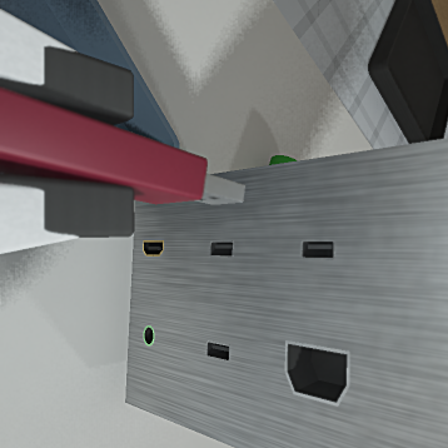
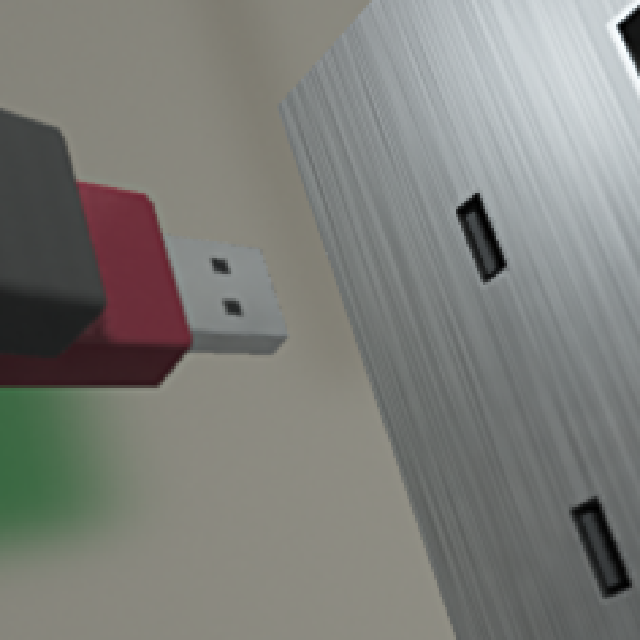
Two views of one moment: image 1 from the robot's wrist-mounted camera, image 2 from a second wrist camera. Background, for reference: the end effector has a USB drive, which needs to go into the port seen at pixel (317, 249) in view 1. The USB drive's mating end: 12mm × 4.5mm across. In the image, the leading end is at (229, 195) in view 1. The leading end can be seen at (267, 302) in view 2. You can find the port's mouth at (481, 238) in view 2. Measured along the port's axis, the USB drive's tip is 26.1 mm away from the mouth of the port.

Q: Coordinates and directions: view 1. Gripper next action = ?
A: Tilt the USB drive's back end 6° toward the bottom of the picture, pivoting on its leading end. Move the USB drive 13.4 mm toward the bottom of the picture and 7.7 mm toward the viewer. Then push it straight in.

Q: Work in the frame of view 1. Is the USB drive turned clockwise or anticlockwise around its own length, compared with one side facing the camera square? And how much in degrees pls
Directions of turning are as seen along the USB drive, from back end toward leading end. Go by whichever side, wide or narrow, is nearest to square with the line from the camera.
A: Anticlockwise, 13°

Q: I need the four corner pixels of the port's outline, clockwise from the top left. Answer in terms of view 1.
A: (302, 241), (333, 241), (333, 258), (302, 257)

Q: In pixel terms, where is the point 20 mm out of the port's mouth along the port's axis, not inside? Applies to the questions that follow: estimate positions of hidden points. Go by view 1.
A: (265, 250)

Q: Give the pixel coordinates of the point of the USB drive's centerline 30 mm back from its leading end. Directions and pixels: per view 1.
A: (83, 156)

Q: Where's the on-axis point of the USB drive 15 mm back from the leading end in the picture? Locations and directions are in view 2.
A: (124, 288)

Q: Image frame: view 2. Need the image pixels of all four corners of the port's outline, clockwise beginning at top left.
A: (454, 210), (478, 190), (508, 266), (483, 285)

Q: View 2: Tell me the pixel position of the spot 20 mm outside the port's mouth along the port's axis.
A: (365, 199)

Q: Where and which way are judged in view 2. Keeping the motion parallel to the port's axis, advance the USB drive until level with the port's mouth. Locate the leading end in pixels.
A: (430, 329)

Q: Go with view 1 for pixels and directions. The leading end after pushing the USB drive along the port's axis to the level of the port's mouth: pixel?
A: (302, 205)

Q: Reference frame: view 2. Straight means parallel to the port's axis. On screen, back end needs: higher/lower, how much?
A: Higher, 4°

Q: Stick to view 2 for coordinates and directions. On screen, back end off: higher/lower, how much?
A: Lower, 4°
